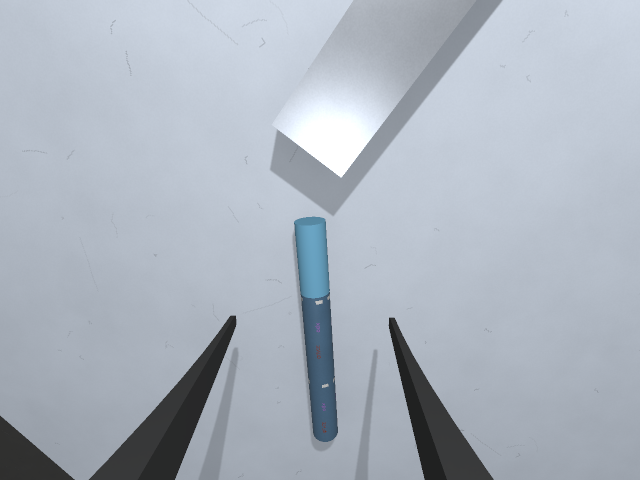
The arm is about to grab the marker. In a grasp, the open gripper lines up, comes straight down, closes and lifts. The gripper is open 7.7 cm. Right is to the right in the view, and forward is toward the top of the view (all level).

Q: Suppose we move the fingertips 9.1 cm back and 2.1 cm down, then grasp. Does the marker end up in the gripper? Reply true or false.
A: true

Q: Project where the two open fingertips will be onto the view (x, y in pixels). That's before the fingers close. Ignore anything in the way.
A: (255, 423) and (374, 426)

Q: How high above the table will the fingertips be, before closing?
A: 0.6 cm
